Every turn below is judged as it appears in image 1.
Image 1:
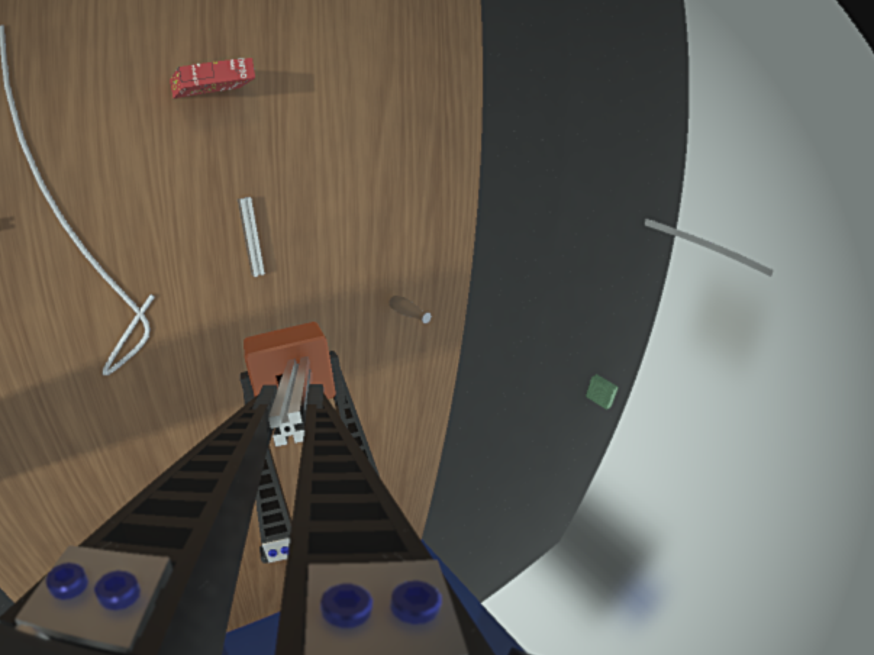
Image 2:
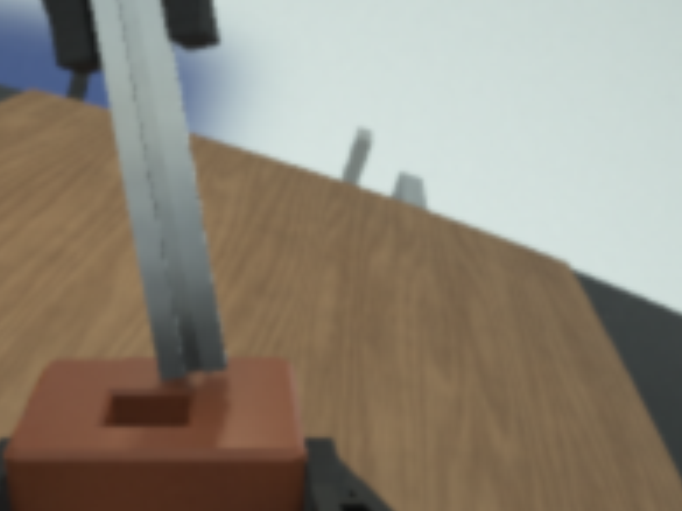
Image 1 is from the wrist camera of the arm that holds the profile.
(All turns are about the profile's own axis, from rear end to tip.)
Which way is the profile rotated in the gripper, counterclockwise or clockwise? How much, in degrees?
11.1° counterclockwise
